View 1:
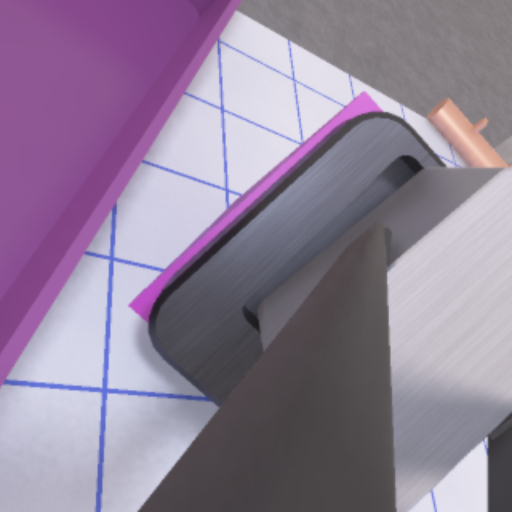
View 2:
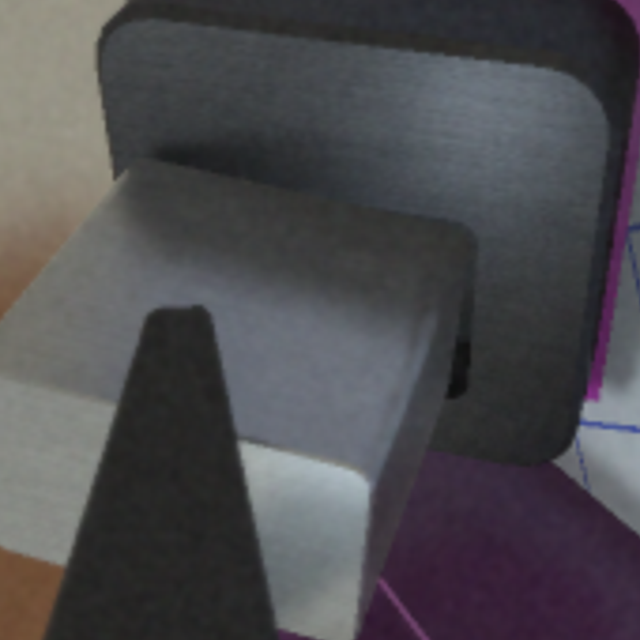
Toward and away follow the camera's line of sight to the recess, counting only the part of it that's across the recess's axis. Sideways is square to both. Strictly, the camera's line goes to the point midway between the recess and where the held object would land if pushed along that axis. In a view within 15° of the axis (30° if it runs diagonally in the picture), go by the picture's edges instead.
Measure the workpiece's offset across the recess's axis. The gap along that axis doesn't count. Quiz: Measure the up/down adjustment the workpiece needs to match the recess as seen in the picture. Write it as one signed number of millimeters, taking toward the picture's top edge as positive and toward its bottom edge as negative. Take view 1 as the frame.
+2 mm
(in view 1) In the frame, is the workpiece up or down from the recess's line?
It's down from the line in the frame.
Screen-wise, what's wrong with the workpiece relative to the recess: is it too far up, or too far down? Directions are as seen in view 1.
It's too far down on the screen.
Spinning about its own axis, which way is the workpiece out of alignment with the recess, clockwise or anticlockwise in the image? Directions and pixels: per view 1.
It's out clockwise.
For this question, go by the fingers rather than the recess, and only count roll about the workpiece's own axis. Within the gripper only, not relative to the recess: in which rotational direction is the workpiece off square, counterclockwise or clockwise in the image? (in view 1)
Clockwise
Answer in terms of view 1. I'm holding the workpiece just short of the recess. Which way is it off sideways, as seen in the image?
Right.
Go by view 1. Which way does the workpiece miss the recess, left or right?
right
